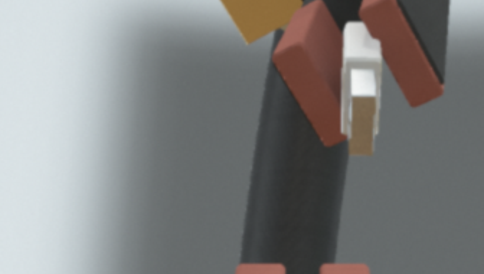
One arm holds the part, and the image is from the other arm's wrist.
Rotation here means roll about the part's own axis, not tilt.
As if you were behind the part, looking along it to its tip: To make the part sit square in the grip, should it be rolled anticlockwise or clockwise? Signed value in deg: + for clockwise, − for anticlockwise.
+32
